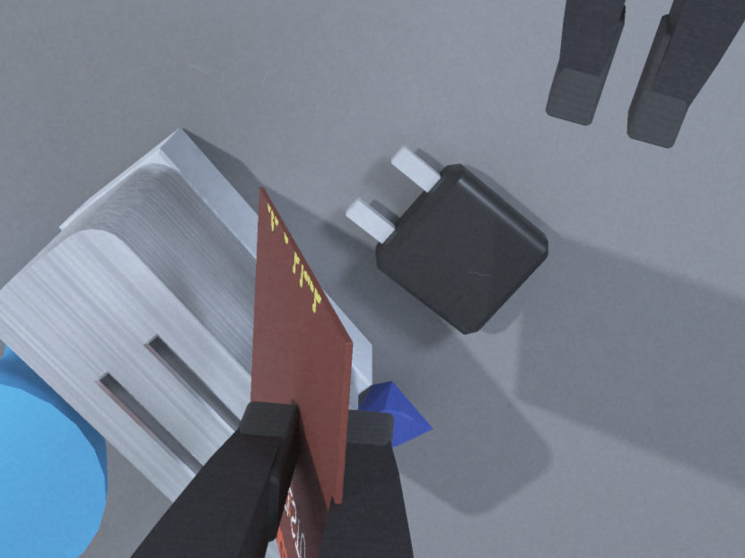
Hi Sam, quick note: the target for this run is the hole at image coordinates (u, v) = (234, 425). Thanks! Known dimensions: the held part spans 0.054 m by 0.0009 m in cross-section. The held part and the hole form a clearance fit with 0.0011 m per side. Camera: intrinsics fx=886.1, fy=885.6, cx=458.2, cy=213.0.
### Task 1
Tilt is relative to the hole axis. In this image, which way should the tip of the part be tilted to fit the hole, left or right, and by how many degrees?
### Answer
Right, 12.2 degrees
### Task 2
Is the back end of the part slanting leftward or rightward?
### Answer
It slants rightward.
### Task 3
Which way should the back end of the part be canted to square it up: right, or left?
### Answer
It should be canted left.
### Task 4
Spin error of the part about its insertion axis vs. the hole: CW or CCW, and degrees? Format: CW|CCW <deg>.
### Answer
CW 42.6
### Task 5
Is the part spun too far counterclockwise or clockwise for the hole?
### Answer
Clockwise
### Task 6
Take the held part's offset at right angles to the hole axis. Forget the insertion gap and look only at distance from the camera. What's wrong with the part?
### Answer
Too close to the camera.
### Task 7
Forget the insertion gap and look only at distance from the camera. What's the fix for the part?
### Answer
Move it away from the camera.
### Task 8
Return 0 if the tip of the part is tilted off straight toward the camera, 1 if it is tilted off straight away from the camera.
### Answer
1
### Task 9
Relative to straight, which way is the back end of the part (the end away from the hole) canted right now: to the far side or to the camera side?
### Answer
Camera side
